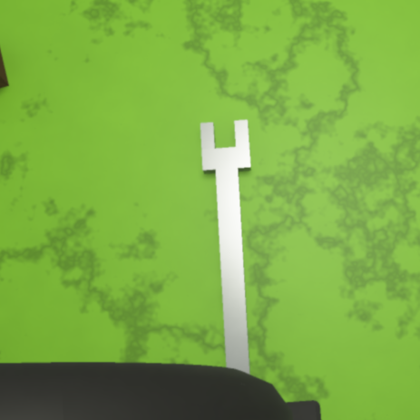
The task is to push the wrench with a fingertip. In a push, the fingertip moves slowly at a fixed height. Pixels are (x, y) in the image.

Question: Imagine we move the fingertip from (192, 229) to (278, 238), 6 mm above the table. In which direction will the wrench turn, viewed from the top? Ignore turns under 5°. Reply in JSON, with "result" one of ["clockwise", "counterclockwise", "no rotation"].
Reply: {"result": "clockwise"}
